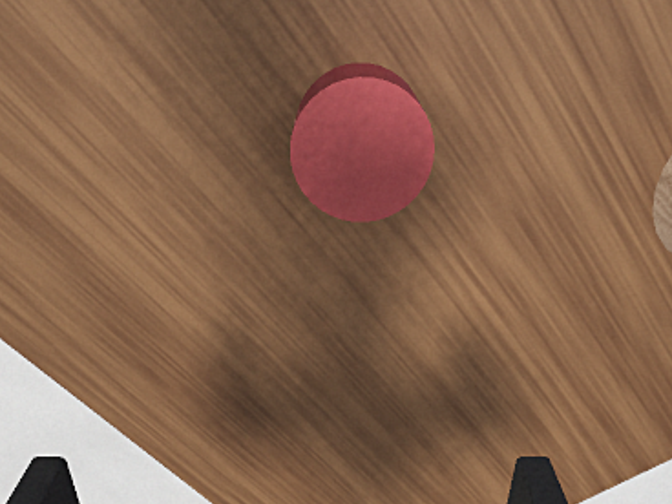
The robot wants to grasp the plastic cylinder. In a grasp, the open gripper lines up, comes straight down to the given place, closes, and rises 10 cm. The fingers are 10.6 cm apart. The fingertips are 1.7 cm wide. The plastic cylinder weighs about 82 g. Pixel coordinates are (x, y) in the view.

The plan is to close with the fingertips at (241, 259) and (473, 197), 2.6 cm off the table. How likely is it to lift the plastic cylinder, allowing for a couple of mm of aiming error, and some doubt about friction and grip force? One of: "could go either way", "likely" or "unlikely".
unlikely
